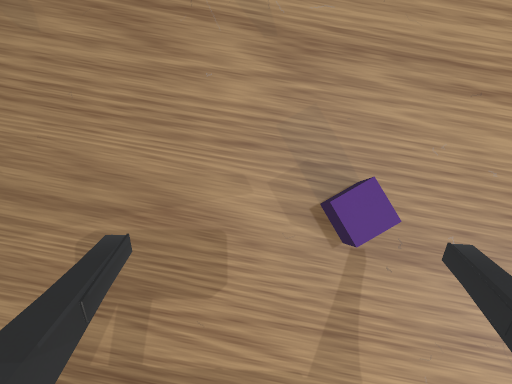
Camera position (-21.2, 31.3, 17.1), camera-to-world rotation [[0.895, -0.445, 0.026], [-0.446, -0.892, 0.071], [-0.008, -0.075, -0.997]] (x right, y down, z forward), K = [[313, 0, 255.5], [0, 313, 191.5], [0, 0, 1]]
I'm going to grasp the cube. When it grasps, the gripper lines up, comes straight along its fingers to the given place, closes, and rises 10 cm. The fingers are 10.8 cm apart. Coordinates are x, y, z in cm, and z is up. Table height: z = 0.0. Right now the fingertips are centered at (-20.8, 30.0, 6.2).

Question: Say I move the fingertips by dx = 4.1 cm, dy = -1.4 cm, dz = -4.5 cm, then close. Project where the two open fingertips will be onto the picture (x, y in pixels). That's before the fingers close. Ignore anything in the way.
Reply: (256, 222) and (477, 228)

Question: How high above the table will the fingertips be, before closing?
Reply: 1.7 cm

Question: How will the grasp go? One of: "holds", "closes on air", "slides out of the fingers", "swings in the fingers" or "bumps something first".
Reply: holds
